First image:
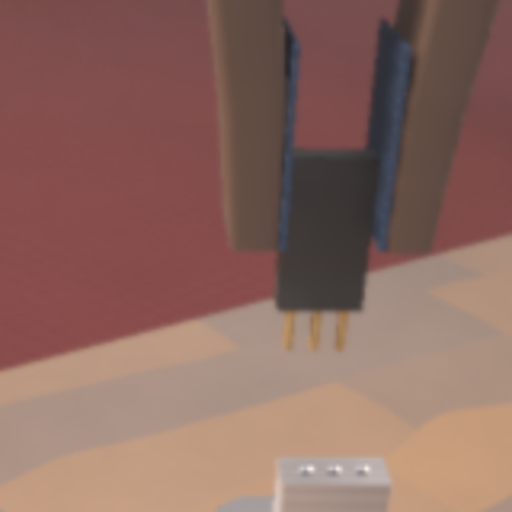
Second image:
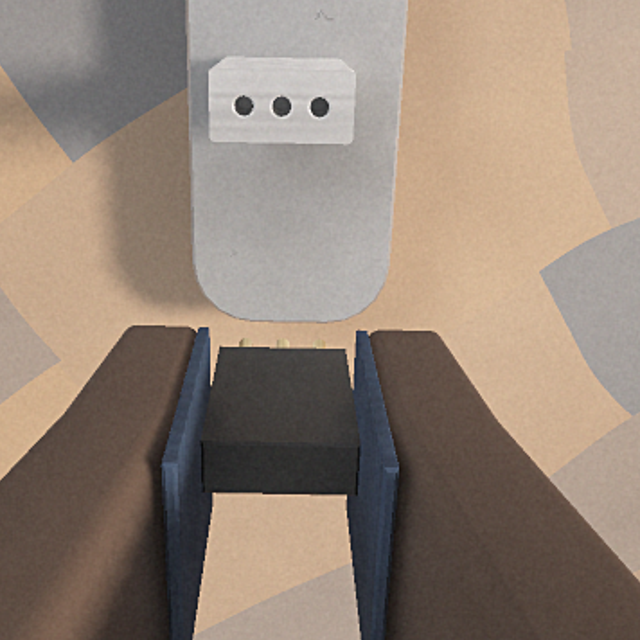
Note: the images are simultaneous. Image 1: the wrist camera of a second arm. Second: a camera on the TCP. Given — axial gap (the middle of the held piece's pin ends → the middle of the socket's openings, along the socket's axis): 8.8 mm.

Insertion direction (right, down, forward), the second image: [0.01, -0.43, 0.90]
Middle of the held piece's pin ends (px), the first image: [313, 349]
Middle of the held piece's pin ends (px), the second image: [282, 345]
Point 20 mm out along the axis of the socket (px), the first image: [345, 368]
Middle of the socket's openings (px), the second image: [281, 106]
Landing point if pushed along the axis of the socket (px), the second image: [282, 325]
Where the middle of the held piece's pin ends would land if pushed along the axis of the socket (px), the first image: [309, 390]
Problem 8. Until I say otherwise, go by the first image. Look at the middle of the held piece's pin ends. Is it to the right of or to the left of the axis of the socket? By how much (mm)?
6.1 mm left
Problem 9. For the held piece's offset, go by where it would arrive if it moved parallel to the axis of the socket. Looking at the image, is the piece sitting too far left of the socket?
Yes
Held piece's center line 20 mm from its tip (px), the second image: [281, 403]
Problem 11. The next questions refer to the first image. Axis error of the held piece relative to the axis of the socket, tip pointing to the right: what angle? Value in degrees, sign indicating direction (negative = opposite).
0
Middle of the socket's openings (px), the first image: [334, 471]
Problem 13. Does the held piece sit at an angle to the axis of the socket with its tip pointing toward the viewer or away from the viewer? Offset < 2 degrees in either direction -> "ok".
ok
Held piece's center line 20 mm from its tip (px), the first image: [323, 247]
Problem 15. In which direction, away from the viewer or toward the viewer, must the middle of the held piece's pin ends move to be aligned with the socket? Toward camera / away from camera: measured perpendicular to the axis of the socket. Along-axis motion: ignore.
Toward
